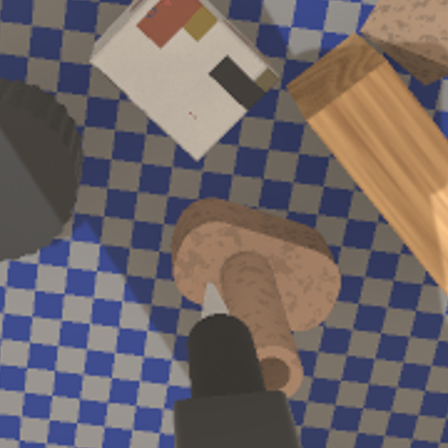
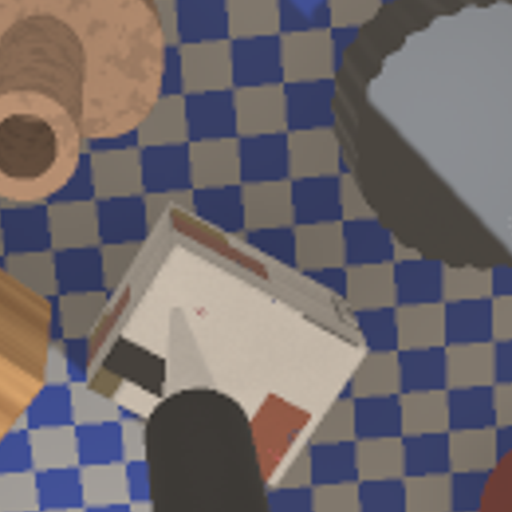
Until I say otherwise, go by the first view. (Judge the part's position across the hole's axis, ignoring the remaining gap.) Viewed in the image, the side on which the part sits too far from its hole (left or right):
Left
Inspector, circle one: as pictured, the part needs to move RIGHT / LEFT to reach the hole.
Right
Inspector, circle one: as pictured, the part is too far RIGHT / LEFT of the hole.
Left
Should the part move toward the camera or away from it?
away
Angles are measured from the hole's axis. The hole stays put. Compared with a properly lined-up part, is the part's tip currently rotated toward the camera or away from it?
The tip is rotated 5° away from the camera.
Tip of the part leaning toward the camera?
No
